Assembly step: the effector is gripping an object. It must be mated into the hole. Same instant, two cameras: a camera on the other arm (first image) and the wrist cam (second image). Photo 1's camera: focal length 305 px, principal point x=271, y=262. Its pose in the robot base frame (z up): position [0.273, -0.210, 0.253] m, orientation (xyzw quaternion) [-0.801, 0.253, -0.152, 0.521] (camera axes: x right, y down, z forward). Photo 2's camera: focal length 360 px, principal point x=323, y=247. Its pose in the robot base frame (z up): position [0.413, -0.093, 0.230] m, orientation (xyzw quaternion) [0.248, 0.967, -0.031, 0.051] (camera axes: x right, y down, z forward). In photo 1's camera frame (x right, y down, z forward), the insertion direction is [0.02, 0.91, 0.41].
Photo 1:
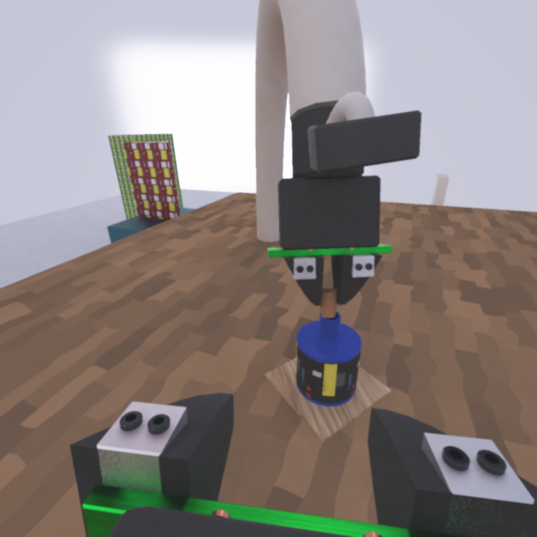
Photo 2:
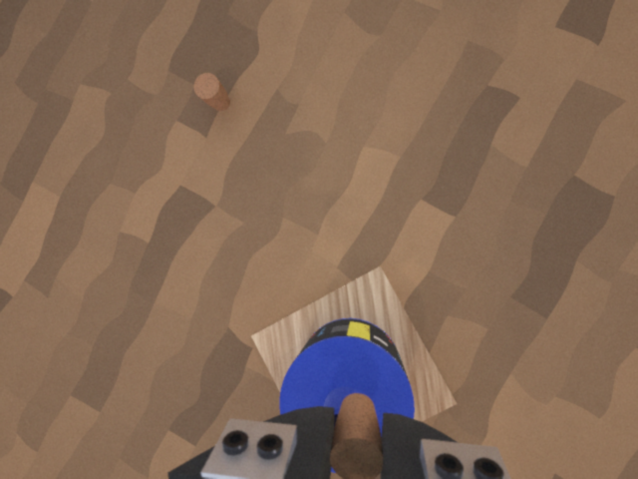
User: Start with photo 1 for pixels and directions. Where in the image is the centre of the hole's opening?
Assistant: x=330, y=315
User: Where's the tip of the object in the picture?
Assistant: x=328, y=315
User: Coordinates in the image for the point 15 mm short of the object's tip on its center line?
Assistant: x=327, y=299
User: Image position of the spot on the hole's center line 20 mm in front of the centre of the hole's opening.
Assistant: x=331, y=297
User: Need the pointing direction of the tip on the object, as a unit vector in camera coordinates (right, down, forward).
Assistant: [0.05, 0.99, 0.14]
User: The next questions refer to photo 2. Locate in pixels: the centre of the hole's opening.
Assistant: x=341, y=434
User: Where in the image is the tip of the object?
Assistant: x=357, y=407
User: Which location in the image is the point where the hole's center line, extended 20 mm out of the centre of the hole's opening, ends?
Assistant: x=337, y=462
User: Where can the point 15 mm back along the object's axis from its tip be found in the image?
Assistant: x=357, y=439
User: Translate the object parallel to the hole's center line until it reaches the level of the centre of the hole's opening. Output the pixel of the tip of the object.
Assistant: x=358, y=397
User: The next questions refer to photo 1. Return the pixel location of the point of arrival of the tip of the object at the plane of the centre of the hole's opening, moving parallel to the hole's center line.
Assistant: x=327, y=324
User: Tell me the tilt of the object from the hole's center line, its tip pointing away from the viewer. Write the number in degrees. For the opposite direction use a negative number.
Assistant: -16
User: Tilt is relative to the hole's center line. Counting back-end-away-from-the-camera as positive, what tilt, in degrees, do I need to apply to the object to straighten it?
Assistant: -16 degrees
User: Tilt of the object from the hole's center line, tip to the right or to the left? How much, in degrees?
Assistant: 5° right
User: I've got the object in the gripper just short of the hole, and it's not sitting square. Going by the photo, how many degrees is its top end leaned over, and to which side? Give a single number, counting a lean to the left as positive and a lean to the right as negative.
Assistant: 5°
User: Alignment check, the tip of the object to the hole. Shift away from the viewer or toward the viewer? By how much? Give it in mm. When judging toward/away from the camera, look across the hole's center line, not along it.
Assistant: 15.6 mm away
